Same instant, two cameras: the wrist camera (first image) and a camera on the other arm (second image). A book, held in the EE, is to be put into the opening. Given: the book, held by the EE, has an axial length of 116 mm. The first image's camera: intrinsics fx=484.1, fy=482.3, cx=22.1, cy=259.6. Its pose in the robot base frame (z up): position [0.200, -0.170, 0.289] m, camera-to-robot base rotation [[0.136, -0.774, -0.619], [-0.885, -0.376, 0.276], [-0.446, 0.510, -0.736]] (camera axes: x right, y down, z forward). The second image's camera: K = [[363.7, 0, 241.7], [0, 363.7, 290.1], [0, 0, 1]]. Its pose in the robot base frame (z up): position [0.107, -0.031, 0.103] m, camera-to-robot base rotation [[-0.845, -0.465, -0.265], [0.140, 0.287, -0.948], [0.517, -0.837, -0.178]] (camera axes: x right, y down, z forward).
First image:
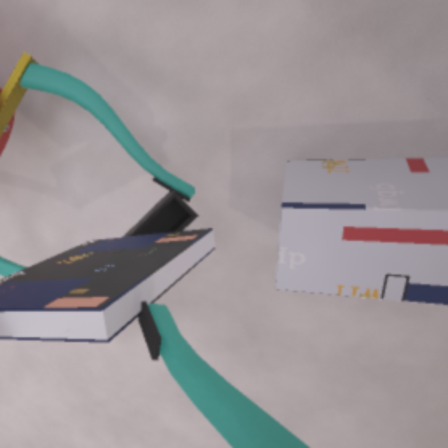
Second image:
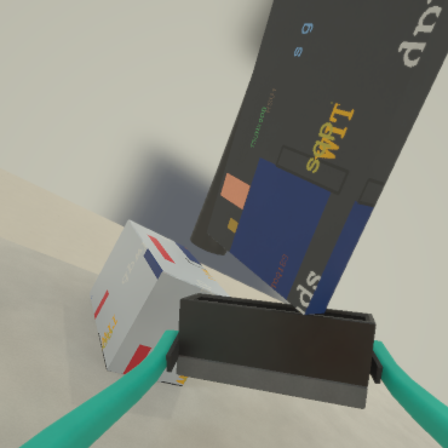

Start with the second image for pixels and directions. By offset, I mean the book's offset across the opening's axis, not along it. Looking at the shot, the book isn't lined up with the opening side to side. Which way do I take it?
Right

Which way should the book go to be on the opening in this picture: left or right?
right

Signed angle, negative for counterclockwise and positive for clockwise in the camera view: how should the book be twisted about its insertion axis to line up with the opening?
-36°

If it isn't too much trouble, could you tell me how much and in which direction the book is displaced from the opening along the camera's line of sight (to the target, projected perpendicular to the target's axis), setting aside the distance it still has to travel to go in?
1 mm away from the camera

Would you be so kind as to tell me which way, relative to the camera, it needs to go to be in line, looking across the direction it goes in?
Toward the camera

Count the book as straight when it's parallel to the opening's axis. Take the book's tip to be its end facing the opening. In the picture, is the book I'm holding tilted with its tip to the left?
Yes

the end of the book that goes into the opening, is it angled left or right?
left

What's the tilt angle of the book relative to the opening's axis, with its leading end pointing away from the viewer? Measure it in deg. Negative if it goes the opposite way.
16

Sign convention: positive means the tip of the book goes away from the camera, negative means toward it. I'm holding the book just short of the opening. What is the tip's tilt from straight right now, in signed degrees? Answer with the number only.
16

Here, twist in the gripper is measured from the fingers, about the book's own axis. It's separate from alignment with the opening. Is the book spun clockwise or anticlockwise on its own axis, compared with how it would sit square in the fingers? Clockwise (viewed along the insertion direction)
Anticlockwise
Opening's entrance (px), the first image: (136, 251)
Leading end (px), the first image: (148, 244)
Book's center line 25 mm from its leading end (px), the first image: (128, 255)
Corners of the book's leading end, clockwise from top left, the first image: (89, 240), (212, 227), (215, 248), (92, 258)
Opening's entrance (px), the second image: (275, 306)
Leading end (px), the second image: (257, 268)
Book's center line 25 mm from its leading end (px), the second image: (281, 201)
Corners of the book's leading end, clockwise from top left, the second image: (206, 233), (225, 235), (324, 313), (303, 315)
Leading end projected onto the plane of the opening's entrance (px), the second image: (254, 303)
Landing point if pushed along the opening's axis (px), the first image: (147, 240)

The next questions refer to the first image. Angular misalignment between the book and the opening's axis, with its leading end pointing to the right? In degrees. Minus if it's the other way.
21

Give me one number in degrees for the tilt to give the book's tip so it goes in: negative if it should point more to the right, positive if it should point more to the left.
+21°
